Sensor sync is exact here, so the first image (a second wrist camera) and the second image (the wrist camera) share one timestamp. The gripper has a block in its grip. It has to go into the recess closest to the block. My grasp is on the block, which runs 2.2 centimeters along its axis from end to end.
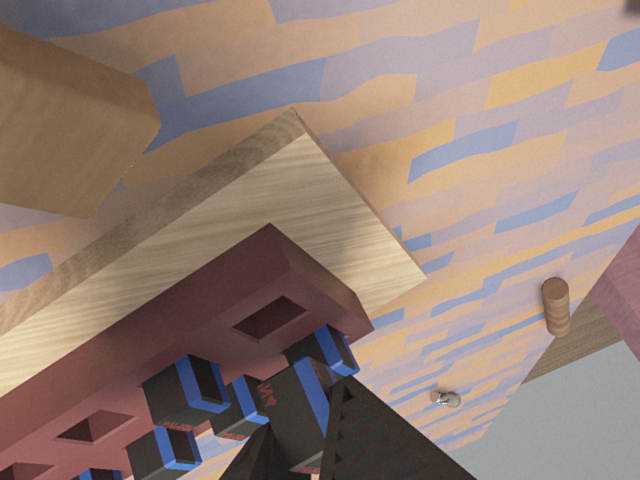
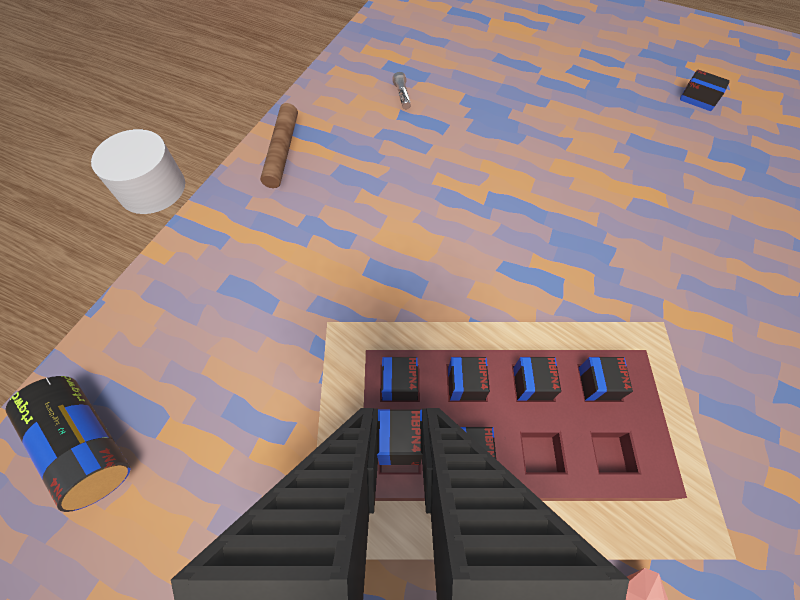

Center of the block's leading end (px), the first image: (293, 374)
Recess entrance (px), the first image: (270, 320)
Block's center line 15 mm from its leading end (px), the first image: (318, 432)
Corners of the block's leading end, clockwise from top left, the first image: (259, 383), (305, 355), (326, 366), (283, 392)
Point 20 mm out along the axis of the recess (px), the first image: (301, 391)
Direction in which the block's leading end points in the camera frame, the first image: [-0.39, -0.77, 0.50]
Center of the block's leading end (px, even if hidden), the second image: (399, 444)
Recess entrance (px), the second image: (399, 451)
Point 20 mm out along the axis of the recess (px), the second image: (399, 441)
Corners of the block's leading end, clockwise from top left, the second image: (382, 426), (417, 426), (418, 463), (381, 463)
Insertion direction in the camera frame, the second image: [0.00, 0.47, 0.88]
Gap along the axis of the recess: 15.5 mm
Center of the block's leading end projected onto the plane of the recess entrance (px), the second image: (399, 451)
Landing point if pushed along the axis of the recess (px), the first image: (270, 320)
